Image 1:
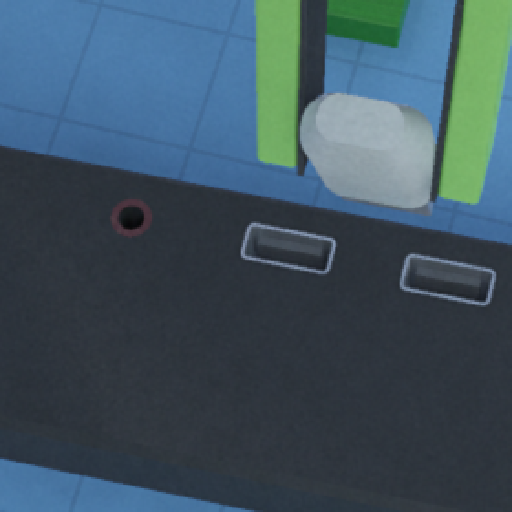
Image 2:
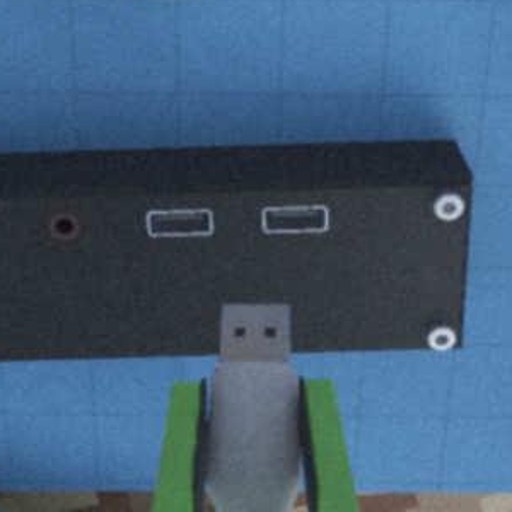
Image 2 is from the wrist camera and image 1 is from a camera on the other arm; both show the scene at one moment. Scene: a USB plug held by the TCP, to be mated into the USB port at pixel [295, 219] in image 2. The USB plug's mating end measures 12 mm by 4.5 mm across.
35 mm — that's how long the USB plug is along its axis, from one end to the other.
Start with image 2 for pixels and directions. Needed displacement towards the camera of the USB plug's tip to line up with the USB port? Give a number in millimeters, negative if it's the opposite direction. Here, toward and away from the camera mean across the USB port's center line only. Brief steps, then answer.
Image 2: leading end at (255, 310), USB port at (295, 219)
Image 1: leading end at (389, 191), USB port at (447, 279)
Let g be the gap along the axis, d the offset away from image 2's camera, and s the offset to the right in image 2
s ≈ -8.8 mm
In image 2 it looks 15.2 mm out along the axis: 0.55 g + 0.83 d + 0.04 s = 15.2
In image 1 it looks 10.4 mm out along the axis: 0.44 g - 0.9 d - 0.04 s = 10.4
Solving: g = 26.0 mm, d = 1.5 mm
Final answer: 1.5

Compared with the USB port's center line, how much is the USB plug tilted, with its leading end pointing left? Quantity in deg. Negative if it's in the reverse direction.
-3

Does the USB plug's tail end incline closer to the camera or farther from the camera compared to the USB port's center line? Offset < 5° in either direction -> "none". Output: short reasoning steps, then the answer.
If it were straight, the USB plug would be seen about 39° from end-on
It's seen about 57° from end-on
Its tail end leans 57 - 39 = 18° farther from the camera, so its leading end points closer to the camera
Final answer: farther
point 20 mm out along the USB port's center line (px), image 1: (455, 213)
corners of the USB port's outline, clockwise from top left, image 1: (409, 256), (493, 272), (486, 303), (402, 287)
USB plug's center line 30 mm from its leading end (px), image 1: (365, 134)
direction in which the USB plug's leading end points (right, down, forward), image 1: [0.12, -0.04, 0.99]
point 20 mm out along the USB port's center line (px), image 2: (301, 280)
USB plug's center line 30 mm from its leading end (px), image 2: (253, 485)
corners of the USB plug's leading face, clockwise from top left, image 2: (222, 303), (289, 303), (288, 318), (222, 317)
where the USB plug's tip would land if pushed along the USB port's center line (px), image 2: (253, 228)
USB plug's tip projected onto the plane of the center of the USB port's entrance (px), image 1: (386, 279)
